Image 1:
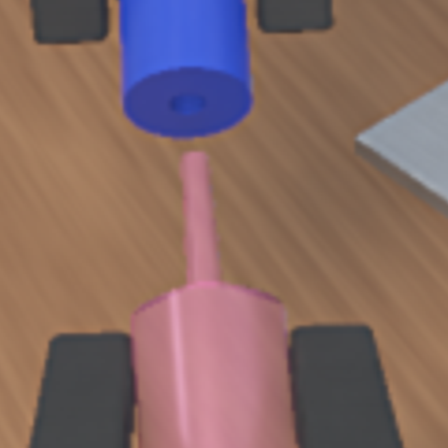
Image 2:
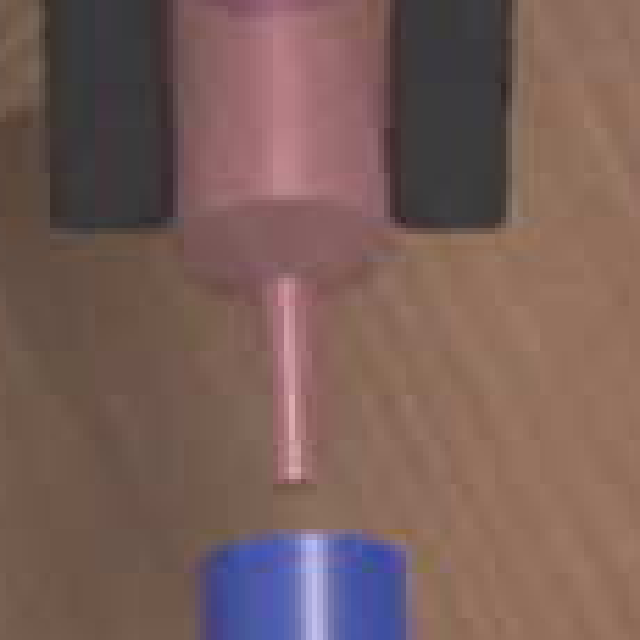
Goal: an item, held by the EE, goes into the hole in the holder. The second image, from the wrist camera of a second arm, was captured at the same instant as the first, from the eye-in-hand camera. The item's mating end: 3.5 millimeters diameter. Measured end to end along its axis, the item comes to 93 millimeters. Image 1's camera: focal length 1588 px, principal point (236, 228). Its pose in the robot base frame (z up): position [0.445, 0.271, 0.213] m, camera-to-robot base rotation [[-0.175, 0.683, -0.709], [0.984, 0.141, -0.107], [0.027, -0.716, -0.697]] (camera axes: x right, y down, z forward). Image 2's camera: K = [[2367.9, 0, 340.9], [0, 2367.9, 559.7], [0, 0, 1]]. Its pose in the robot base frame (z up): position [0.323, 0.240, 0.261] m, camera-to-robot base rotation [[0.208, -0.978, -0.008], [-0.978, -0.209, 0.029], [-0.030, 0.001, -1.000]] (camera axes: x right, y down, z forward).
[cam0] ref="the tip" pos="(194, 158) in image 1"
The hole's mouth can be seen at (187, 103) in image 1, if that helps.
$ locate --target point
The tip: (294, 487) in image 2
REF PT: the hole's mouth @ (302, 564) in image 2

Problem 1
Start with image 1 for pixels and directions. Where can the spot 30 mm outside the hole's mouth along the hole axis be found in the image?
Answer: (202, 368)
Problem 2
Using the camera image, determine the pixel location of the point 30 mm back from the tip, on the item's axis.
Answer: (217, 437)
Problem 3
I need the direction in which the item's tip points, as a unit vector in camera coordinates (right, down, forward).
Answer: [-0.08, -0.90, 0.42]
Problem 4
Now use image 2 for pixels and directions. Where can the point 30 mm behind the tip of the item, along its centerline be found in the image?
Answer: (275, 95)
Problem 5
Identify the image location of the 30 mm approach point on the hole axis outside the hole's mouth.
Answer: (292, 144)
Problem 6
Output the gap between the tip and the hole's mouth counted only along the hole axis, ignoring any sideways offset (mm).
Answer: 5.7 mm
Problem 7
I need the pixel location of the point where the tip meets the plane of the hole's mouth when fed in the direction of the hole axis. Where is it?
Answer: (296, 571)
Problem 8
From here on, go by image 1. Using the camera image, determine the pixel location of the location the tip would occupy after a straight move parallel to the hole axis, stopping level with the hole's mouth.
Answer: (192, 111)
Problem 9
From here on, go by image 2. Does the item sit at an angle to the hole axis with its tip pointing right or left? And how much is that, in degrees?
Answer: Right, 1°
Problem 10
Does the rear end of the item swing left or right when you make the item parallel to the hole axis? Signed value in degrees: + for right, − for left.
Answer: 1
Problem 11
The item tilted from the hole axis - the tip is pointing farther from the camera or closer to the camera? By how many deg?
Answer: Closer, 4°
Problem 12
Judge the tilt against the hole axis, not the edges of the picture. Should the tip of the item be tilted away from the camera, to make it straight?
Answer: Yes
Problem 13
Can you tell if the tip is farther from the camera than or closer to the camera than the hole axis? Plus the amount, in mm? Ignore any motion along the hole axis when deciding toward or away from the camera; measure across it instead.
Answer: Farther, 1.5 mm
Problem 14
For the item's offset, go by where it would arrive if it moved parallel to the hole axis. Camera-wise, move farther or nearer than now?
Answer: Nearer
